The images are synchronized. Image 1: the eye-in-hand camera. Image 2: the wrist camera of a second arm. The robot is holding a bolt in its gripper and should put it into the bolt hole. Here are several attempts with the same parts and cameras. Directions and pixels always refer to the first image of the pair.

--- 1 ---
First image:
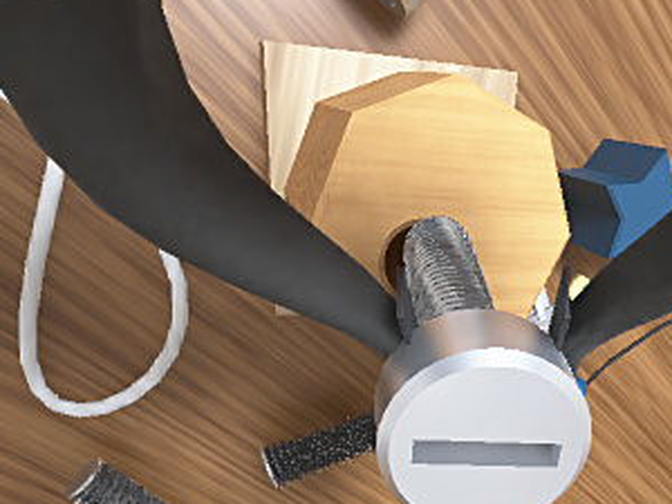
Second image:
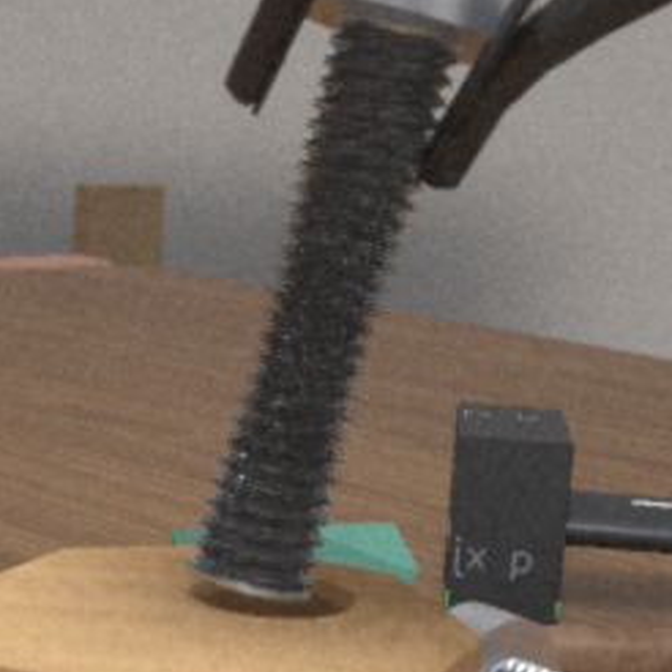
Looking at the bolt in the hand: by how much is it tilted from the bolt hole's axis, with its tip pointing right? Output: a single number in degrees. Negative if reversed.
+12

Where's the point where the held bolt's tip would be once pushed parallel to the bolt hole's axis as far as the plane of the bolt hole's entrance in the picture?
(435, 247)

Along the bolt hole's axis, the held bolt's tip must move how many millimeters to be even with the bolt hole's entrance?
2 mm

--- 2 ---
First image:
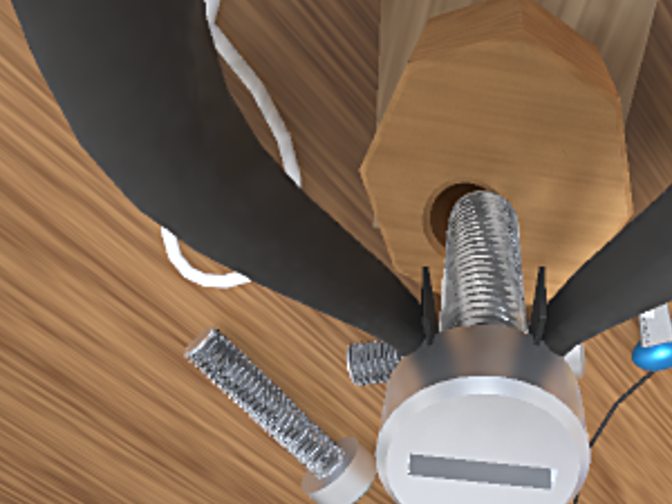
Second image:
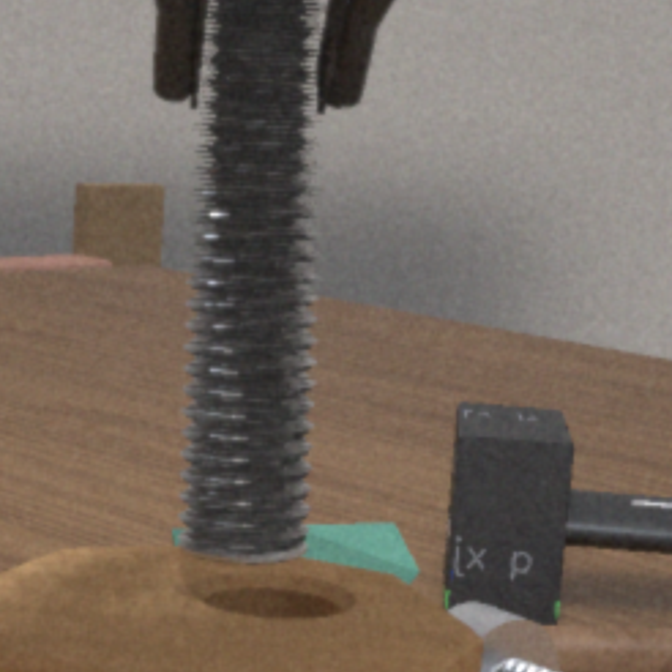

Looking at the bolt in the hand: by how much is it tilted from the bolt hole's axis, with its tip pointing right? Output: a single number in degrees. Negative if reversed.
-2

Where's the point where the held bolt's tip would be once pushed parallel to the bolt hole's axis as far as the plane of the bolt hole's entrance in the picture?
(483, 214)

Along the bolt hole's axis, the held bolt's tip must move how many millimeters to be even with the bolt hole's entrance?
7 mm

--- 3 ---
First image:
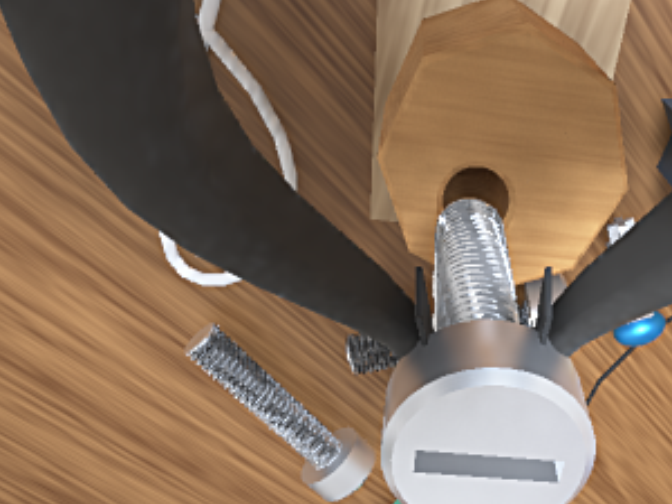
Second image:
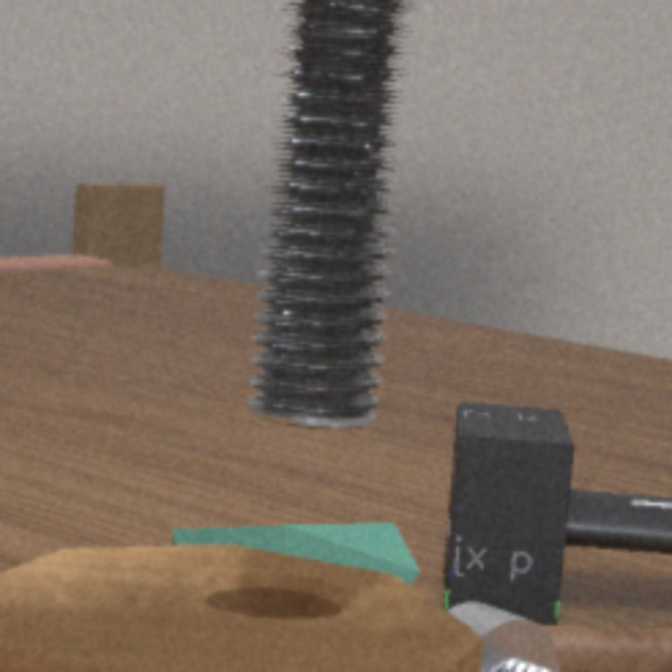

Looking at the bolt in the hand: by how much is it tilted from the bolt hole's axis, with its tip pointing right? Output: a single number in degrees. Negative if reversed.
+1

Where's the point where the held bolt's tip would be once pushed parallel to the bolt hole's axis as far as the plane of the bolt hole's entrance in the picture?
(464, 197)

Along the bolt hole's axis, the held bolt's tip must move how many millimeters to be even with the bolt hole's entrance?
28 mm
